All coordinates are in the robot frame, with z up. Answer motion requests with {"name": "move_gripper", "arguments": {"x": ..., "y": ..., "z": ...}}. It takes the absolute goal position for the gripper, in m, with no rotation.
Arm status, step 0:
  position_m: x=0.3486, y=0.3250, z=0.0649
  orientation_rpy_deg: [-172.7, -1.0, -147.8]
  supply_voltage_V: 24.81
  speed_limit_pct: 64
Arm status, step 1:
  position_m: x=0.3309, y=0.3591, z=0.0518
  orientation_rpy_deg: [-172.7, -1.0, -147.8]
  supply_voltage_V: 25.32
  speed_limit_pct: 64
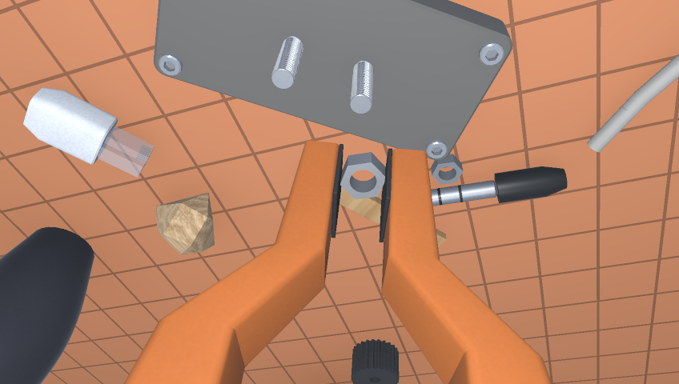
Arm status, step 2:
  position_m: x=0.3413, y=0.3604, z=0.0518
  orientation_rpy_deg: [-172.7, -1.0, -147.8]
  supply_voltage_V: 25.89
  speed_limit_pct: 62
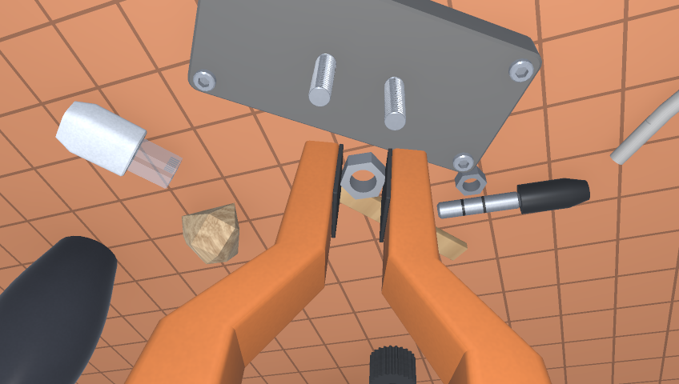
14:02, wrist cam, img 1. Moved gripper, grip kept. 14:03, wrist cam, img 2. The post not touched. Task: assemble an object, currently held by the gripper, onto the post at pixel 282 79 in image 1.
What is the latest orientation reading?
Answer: [-172.7, -1.0, -147.8]
